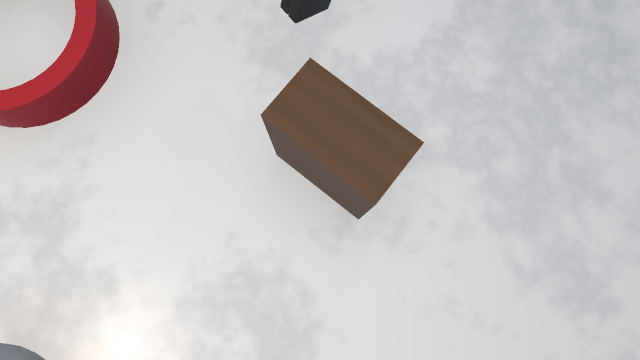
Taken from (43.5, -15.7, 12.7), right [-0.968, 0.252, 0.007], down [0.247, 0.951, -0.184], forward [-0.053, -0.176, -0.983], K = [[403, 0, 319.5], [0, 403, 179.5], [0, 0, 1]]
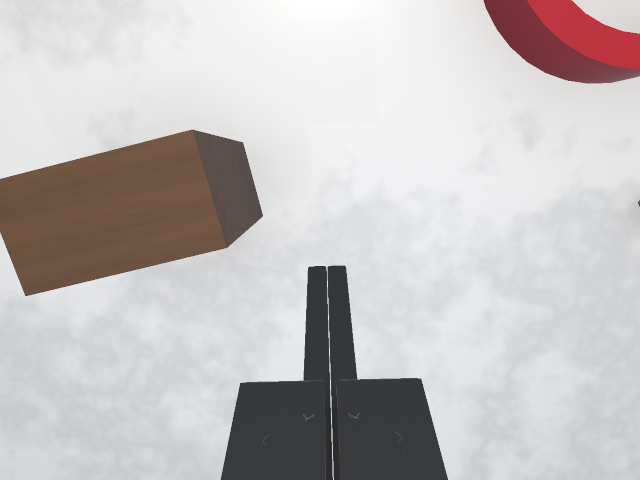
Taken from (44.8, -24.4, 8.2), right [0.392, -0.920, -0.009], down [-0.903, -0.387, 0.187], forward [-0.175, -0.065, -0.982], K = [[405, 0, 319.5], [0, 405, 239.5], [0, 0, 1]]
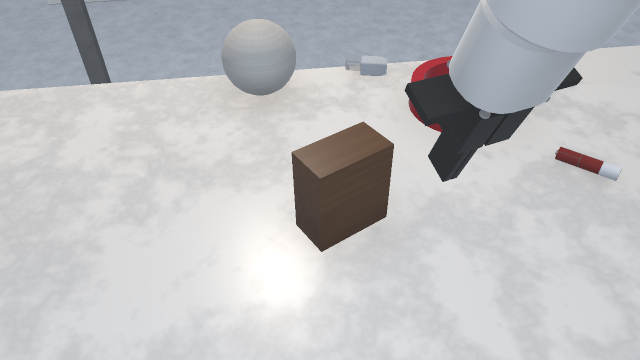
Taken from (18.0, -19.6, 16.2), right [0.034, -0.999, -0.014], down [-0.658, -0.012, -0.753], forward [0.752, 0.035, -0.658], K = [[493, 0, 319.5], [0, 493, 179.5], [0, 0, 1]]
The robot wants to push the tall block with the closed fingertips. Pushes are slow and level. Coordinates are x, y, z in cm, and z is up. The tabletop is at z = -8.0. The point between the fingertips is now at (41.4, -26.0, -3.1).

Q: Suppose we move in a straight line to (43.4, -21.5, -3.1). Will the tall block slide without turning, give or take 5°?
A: No.

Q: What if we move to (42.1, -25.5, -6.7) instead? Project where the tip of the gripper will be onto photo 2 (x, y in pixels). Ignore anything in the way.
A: (322, 242)

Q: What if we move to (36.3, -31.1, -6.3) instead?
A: (394, 430)

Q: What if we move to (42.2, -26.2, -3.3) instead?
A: (343, 269)

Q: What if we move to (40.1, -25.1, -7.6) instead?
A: (293, 277)
